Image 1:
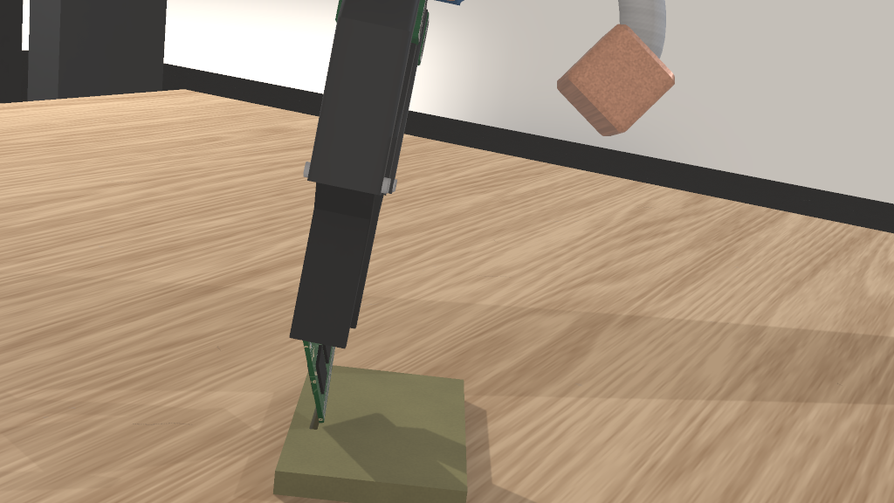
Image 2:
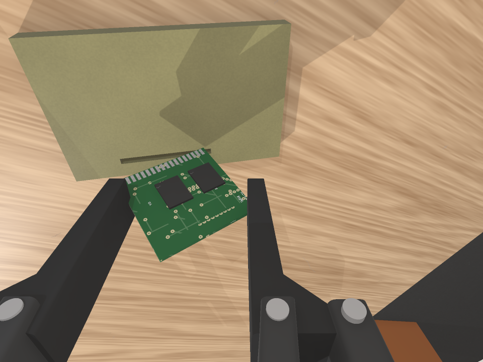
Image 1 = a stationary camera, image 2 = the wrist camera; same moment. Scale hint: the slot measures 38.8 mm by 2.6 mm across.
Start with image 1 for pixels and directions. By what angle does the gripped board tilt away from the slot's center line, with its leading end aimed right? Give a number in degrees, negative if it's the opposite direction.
12
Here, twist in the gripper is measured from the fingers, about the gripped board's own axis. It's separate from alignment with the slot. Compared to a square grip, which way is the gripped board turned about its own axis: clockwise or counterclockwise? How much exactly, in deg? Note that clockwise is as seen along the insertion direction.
clockwise, 5 deg
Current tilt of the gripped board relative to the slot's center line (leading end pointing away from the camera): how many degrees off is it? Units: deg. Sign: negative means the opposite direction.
23
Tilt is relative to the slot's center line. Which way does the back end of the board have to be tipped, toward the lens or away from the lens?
Away from the lens
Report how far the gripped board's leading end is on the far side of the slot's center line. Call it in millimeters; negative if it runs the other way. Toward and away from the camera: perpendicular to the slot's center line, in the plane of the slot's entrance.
1
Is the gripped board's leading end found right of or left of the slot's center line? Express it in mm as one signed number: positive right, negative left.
2
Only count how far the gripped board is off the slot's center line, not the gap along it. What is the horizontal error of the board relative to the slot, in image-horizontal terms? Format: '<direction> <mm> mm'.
right 2 mm
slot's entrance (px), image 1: x=319, y=406
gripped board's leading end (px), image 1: x=327, y=381
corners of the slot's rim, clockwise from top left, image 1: x=321, y=384, x=329, y=385, x=317, y=429, x=309, y=428
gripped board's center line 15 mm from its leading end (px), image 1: x=321, y=349
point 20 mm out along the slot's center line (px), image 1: x=325, y=350
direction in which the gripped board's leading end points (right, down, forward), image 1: [0.07, 0.78, 0.62]
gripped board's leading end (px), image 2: x=162, y=164
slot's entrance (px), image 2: x=166, y=156
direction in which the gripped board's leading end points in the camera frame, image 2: [-0.57, -0.64, 0.51]
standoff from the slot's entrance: 8 mm
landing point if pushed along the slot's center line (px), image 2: x=163, y=152
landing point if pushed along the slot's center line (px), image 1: x=325, y=405
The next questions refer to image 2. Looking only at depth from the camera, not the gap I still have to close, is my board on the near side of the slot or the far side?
It's on the near side.
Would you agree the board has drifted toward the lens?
Yes
